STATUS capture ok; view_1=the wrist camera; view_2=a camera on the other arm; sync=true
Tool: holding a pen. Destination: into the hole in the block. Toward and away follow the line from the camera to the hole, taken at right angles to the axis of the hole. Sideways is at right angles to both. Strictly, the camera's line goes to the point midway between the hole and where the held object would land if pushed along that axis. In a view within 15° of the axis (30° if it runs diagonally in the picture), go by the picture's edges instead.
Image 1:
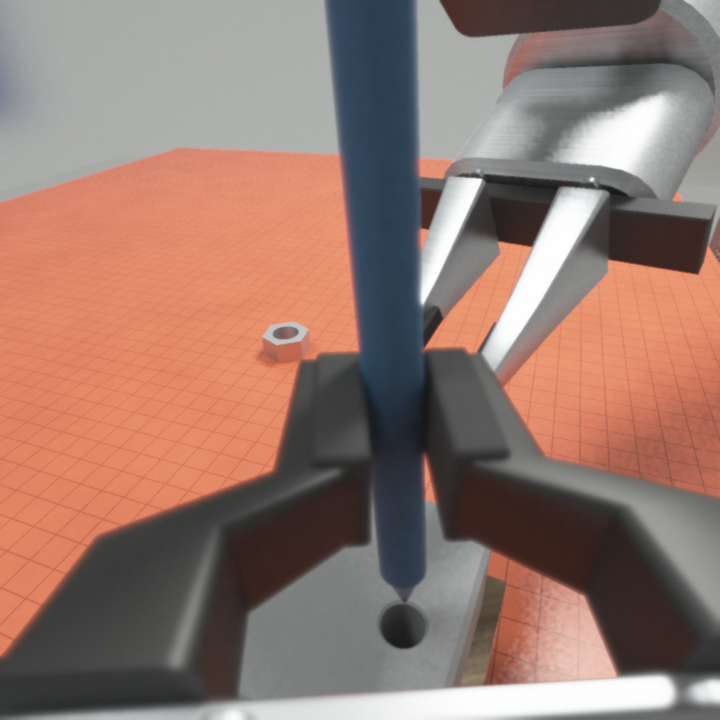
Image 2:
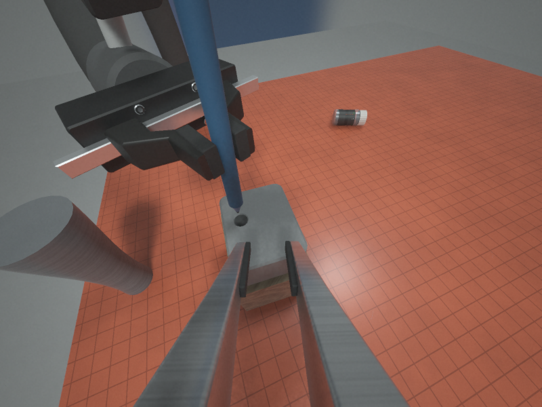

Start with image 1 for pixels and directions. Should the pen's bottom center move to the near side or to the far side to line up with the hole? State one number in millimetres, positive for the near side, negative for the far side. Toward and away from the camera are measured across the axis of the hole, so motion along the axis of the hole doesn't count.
-0.1
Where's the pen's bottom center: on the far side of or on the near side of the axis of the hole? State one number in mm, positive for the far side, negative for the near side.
-0.1
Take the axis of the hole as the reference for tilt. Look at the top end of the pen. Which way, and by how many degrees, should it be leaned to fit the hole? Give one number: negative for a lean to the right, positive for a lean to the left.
-3°
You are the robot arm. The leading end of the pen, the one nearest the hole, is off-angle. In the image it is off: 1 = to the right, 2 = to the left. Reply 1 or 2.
1
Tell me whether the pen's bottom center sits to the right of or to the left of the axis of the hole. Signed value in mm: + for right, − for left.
0.2
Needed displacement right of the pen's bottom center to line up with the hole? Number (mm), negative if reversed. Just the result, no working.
-0.2
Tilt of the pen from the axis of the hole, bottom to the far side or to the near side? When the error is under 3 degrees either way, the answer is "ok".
ok
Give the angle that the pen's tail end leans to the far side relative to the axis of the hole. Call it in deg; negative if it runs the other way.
1
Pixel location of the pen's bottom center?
(404, 600)
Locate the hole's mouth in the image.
(403, 624)
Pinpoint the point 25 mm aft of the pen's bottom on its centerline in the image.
(400, 524)
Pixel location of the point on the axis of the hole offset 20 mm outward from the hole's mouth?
(404, 571)
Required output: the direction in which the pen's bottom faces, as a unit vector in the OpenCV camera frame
[0.08, 0.84, 0.53]
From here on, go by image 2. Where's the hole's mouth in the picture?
(240, 219)
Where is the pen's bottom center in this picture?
(238, 212)
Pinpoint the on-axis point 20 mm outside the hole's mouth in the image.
(235, 203)
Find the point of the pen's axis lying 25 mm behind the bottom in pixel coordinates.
(232, 188)
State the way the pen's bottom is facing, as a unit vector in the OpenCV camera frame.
[-0.01, 0.62, 0.79]
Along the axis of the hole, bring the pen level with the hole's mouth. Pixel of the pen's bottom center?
(240, 219)
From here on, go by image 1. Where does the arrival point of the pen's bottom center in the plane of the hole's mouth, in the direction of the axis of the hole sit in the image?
(404, 624)
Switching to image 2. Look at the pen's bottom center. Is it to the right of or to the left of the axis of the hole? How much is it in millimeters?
0.3 mm left
